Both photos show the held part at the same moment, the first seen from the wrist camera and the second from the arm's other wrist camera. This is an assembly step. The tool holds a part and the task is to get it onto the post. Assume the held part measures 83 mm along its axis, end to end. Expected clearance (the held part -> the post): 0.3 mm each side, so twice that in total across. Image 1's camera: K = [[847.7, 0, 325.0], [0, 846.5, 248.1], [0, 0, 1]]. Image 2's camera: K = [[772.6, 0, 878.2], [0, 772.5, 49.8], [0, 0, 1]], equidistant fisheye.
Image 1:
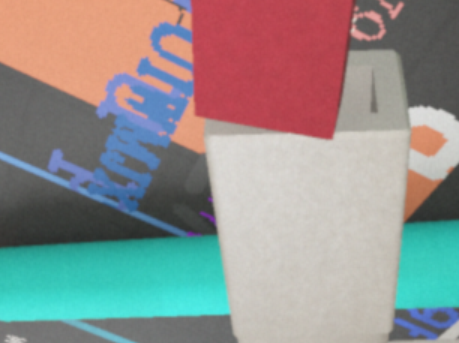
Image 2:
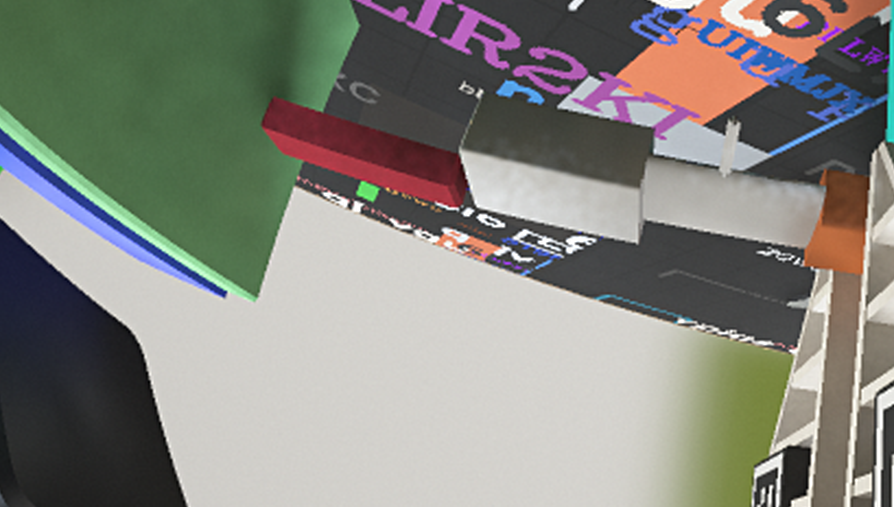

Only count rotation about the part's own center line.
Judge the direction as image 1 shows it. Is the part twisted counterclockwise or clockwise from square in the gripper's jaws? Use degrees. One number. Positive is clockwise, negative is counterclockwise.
-4
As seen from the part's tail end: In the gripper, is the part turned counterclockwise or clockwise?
Clockwise
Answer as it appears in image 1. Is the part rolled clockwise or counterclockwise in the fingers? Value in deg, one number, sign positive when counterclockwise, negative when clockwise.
4
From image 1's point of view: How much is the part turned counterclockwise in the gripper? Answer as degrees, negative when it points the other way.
4
